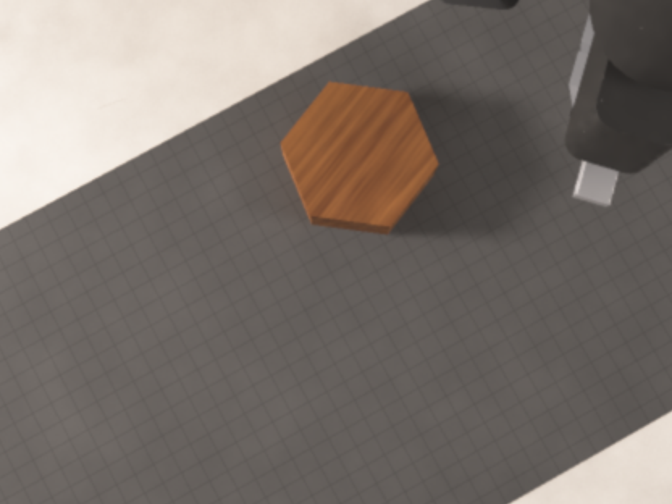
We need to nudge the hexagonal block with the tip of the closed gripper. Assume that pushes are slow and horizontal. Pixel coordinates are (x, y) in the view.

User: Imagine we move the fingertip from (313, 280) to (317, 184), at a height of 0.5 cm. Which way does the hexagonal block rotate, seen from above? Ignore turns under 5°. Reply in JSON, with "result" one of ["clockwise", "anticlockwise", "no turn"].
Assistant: {"result": "clockwise"}
